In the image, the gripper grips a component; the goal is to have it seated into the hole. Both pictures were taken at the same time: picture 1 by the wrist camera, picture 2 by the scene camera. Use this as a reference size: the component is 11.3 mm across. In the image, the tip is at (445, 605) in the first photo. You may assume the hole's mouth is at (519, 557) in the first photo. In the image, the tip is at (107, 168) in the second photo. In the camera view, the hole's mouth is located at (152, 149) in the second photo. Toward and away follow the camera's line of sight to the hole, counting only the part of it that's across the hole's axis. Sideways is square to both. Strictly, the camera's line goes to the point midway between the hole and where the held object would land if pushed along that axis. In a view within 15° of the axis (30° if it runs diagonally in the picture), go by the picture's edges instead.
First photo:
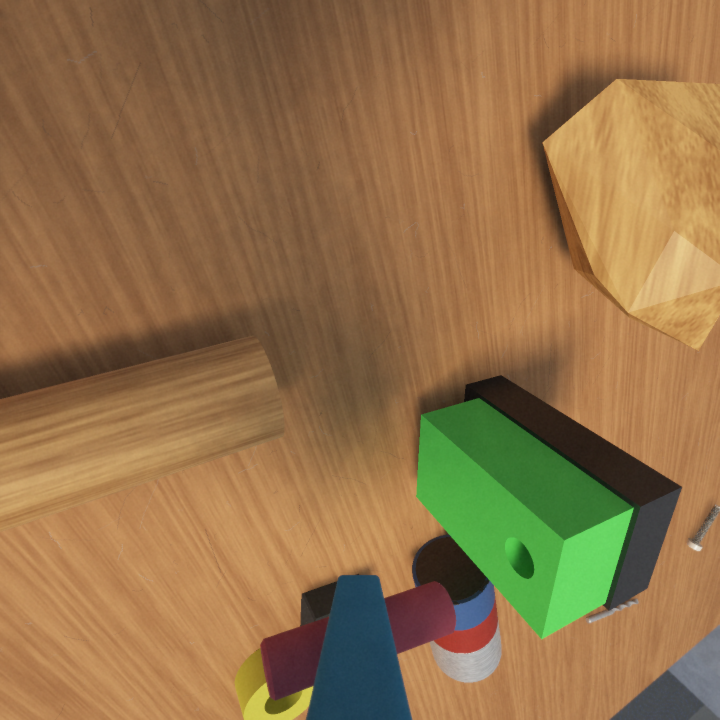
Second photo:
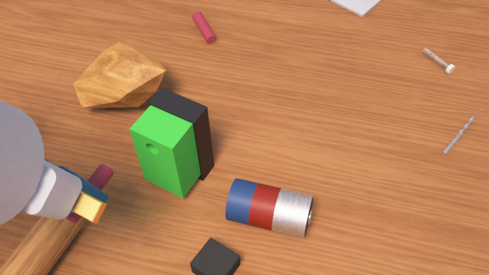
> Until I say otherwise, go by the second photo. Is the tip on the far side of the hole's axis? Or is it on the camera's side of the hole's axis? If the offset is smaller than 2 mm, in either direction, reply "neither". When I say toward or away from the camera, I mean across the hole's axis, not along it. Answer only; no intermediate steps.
Camera's side
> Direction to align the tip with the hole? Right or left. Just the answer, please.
Right
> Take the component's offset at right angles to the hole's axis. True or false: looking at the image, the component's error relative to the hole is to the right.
False
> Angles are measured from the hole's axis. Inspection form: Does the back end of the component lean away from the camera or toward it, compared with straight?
The back end leans 5° away from the camera.
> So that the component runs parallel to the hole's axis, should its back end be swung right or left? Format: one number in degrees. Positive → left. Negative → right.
3
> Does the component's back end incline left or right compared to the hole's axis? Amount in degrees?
Right, 3°
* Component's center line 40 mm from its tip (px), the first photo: (274, 666)
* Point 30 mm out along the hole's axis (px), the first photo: (431, 598)
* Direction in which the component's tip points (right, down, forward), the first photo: [0.93, -0.15, 0.32]
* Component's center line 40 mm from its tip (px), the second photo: (70, 216)
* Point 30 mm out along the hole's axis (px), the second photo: (127, 179)
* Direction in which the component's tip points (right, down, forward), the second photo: [0.49, -0.75, 0.44]
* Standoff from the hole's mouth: 34 mm
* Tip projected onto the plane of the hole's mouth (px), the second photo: (137, 134)
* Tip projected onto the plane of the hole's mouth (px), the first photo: (553, 553)
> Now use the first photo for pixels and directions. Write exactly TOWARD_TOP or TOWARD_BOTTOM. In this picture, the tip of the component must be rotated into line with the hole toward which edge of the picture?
TOWARD_TOP
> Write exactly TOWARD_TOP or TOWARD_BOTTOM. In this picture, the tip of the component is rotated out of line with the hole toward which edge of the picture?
TOWARD_BOTTOM
